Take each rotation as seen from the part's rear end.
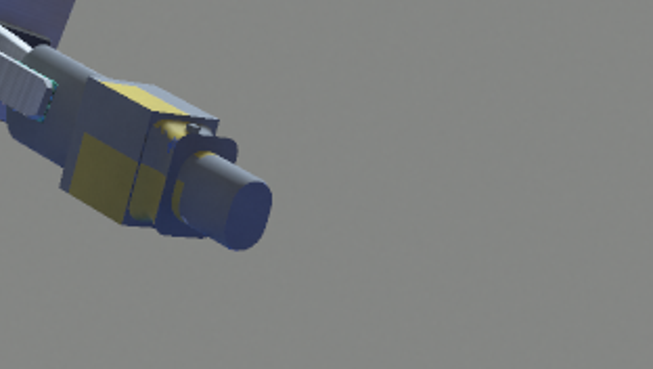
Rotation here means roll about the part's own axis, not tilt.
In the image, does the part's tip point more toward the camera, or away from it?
toward
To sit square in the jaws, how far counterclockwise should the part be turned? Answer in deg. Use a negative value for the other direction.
8
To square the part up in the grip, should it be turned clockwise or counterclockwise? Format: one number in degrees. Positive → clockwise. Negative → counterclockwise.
-8
